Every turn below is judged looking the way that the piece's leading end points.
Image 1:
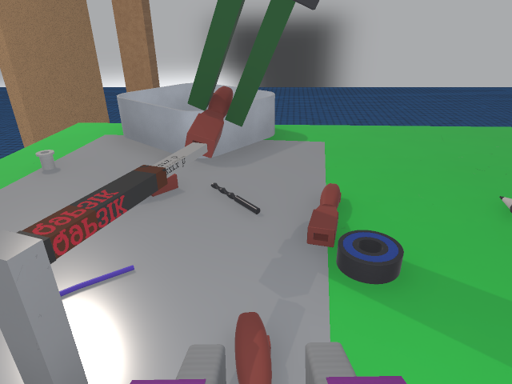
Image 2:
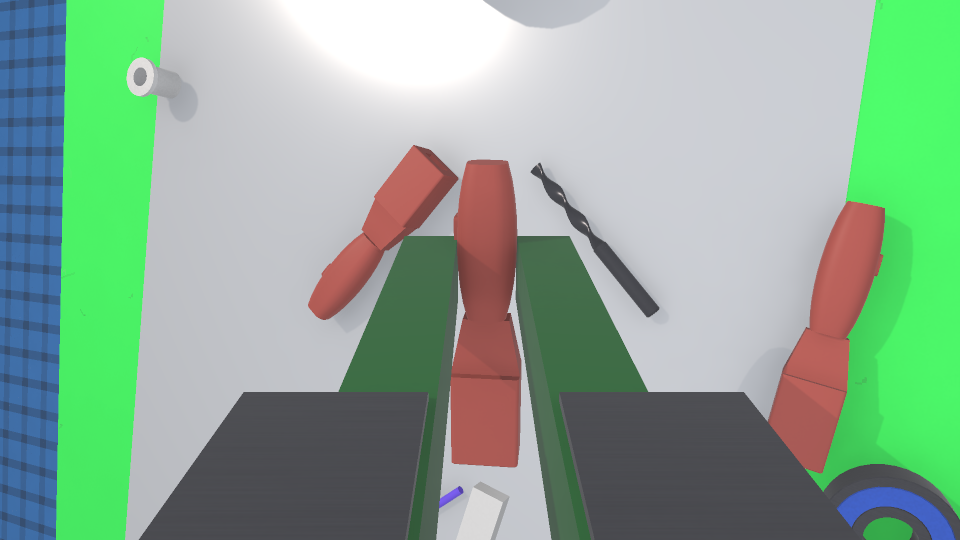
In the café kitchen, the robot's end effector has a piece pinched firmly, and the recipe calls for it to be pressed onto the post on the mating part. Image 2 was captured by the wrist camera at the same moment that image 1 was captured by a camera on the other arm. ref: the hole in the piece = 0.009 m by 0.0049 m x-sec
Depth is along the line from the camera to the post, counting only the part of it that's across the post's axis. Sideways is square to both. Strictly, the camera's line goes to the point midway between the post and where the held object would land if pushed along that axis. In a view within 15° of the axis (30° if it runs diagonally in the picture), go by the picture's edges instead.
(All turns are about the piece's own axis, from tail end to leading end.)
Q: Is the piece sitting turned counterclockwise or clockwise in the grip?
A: clockwise
